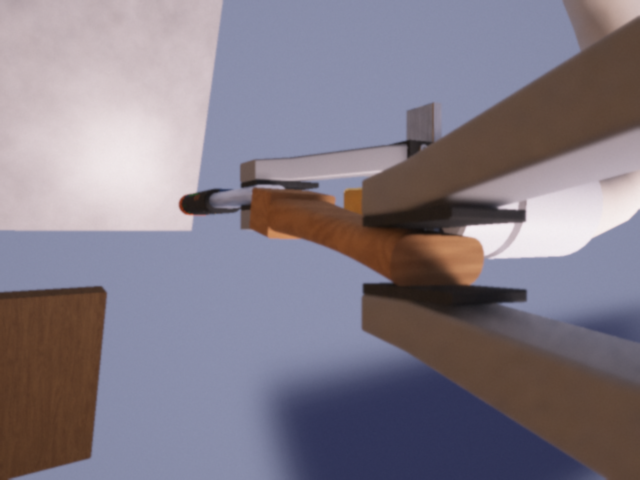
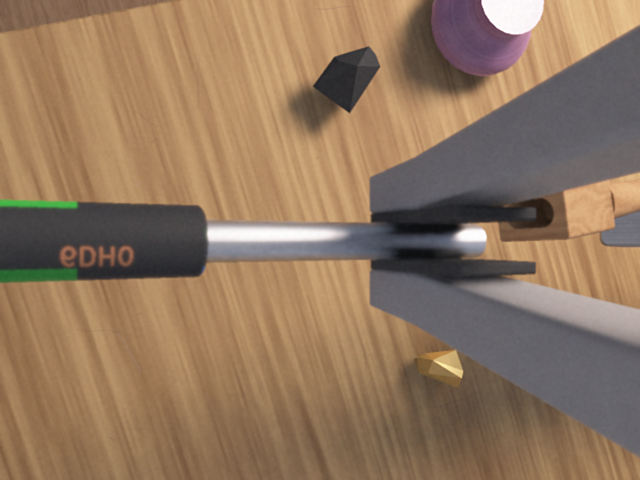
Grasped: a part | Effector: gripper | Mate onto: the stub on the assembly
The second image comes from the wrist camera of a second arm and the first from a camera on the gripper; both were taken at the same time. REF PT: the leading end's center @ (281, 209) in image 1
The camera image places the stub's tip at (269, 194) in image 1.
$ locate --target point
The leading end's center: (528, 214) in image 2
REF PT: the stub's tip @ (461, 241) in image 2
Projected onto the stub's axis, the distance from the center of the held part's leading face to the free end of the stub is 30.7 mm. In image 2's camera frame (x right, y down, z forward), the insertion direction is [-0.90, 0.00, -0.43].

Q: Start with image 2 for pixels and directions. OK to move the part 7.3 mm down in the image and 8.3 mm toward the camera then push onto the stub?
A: Not yet. Swing the part's rear end 9° down in the image, pivoting on its leading end. Then make that move, and slide it straight on.
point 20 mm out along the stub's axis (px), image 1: (289, 191)
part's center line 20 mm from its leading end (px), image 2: (575, 205)
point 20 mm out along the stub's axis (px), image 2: (522, 241)
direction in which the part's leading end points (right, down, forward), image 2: [-0.88, 0.15, -0.45]
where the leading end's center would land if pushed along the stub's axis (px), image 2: (440, 211)
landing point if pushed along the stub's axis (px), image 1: (251, 211)
